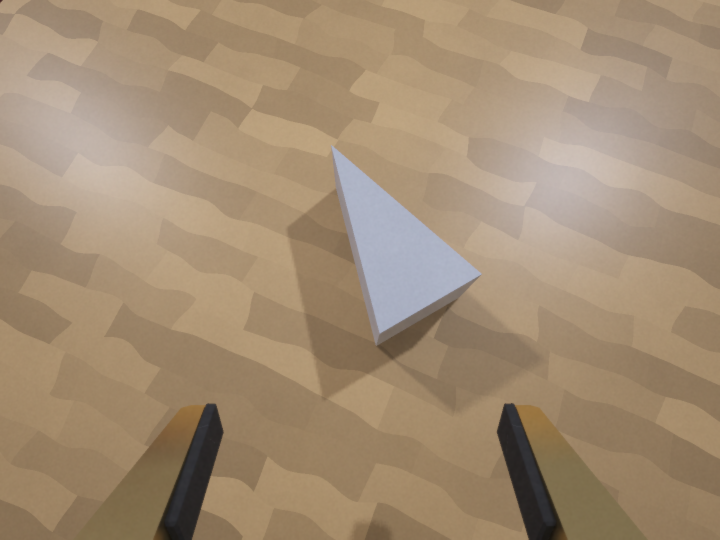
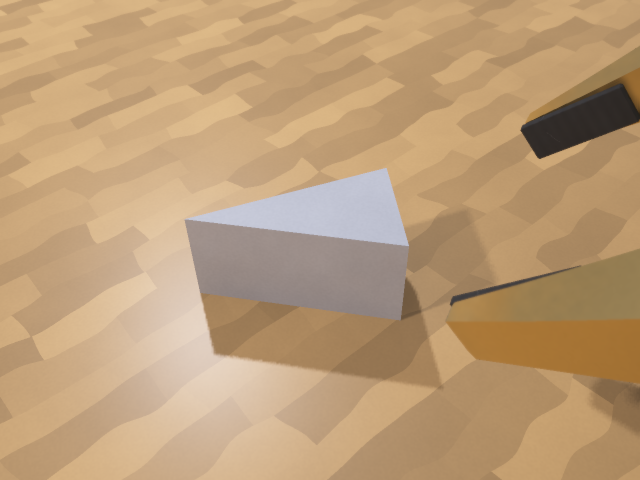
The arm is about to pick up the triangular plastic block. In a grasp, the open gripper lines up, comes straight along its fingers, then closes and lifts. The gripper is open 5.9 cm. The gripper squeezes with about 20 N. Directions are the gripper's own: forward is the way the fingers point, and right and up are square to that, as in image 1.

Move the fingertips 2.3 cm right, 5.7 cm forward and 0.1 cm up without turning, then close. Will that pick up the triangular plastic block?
Yes

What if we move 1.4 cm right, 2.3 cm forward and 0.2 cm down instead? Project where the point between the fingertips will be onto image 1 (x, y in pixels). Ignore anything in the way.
(414, 347)

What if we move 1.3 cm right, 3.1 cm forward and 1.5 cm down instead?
(404, 360)

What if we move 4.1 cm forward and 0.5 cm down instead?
(358, 311)

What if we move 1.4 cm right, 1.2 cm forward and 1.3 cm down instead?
(416, 412)

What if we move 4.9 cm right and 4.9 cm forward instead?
(520, 282)

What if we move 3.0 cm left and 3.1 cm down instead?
(241, 497)

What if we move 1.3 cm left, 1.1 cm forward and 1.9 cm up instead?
(298, 314)
